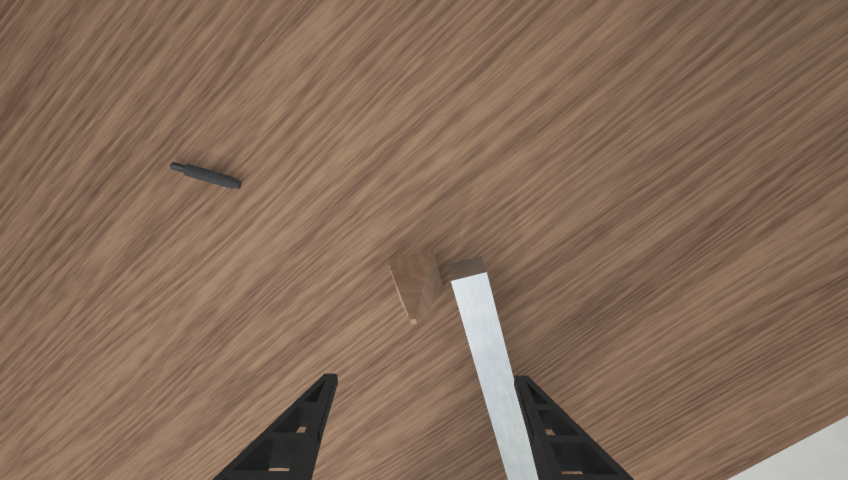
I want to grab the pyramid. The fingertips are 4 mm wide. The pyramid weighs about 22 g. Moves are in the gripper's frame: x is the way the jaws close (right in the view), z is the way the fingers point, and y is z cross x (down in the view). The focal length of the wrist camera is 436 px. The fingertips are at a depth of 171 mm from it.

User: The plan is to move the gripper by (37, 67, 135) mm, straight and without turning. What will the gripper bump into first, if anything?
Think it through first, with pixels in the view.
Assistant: Path of the gripper's tip: (425, 379) to (475, 336)
Height above the table: 179 mm to 44 mm
Nothing is in the way.
Answer: Nothing

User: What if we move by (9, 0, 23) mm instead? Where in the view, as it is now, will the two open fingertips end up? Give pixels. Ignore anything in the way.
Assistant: (368, 344) and (524, 346)

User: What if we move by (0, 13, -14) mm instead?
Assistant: (332, 431) and (518, 433)
